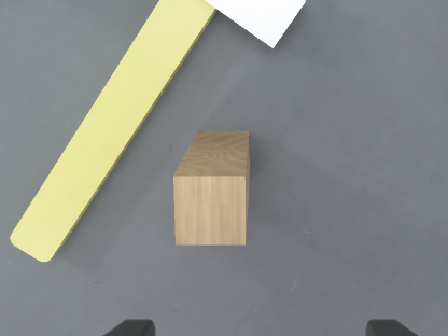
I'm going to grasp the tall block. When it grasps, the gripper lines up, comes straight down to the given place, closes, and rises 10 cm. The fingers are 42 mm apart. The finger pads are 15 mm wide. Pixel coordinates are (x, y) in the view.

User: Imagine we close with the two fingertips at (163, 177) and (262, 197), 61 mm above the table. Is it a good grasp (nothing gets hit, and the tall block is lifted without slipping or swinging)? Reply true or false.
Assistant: true
